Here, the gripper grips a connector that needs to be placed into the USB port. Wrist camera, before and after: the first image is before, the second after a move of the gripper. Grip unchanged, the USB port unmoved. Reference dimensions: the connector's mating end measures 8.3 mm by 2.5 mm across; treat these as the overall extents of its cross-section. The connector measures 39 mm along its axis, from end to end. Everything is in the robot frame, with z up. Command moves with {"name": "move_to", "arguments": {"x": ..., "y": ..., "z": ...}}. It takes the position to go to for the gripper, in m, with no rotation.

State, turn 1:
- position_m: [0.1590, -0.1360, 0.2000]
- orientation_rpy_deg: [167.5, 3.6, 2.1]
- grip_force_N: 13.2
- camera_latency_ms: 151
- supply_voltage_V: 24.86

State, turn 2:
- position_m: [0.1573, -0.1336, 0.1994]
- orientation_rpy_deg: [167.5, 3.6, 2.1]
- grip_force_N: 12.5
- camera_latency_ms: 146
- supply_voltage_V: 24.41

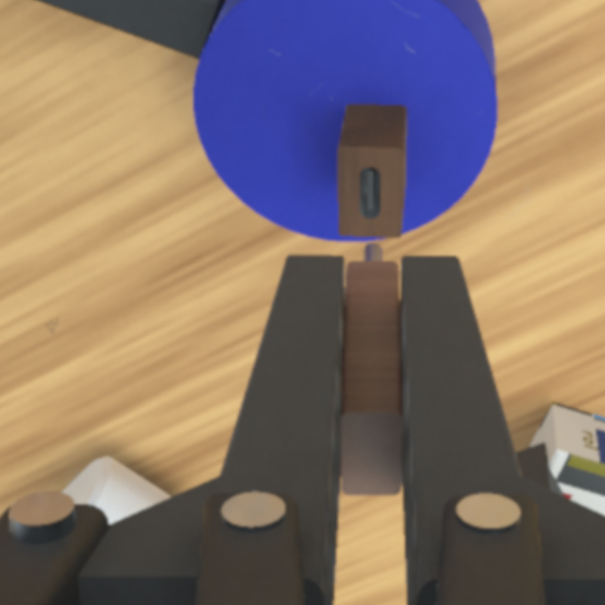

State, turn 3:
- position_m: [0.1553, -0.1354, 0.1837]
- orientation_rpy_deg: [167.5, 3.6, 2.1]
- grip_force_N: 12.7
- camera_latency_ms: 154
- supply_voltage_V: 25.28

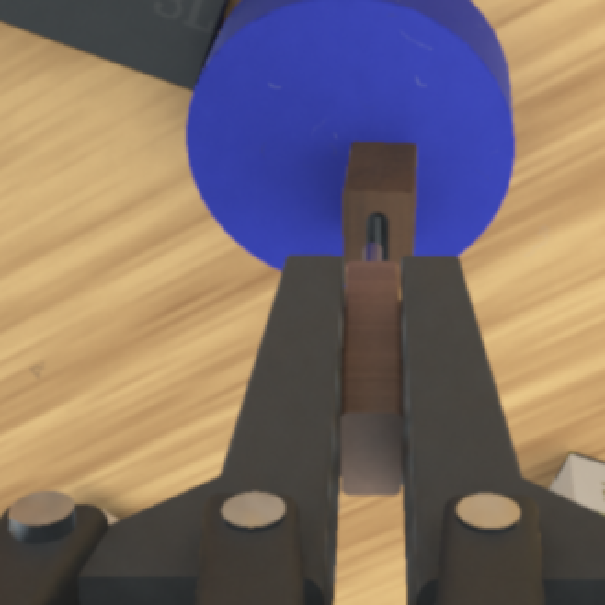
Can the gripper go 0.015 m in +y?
{"name": "move_to", "arguments": {"x": 0.1553, "y": -0.1204, "z": 0.1837}}
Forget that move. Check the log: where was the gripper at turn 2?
[0.1573, -0.1336, 0.1994]
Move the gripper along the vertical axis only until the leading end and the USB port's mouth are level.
{"name": "move_to", "arguments": {"x": 0.1553, "y": -0.1354, "z": 0.1755}}
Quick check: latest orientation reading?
[167.5, 3.6, 2.1]
